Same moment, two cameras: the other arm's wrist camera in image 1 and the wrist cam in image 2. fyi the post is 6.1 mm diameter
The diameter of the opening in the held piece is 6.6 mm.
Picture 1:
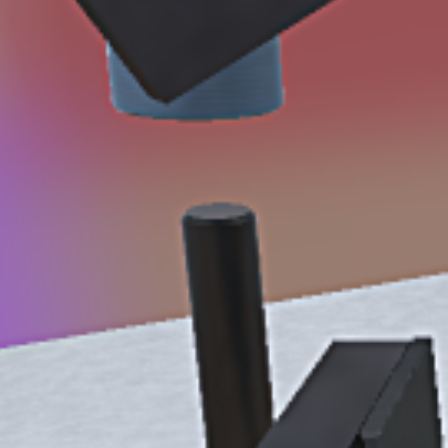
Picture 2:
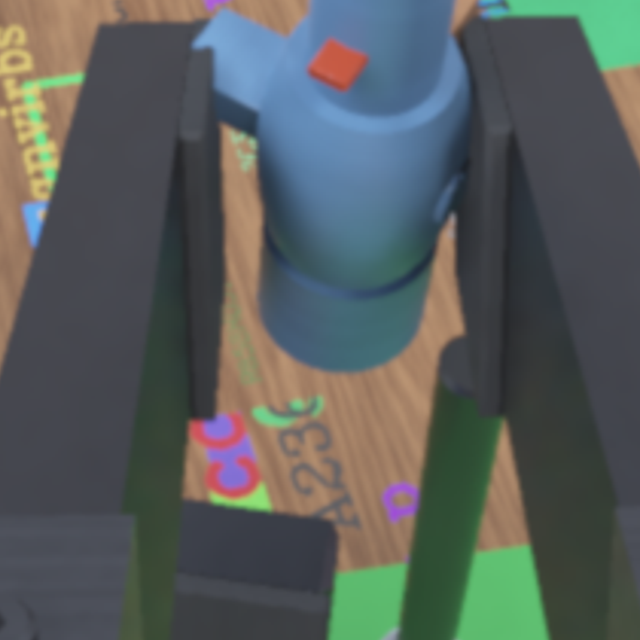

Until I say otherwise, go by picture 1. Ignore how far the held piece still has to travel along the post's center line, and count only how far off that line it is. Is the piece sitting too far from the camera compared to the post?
No

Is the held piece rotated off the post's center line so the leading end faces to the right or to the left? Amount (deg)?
left, 1°
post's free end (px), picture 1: (217, 210)
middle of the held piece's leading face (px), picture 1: (199, 106)
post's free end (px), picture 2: (476, 362)
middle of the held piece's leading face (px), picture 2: (340, 301)
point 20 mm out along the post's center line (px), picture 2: (502, 218)
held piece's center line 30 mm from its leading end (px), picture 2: (376, 42)
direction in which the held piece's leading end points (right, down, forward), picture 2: [-0.06, 0.55, 0.83]
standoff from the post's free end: 10.9 mm
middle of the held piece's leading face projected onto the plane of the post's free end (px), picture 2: (335, 375)
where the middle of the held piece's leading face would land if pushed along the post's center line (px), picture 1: (214, 248)
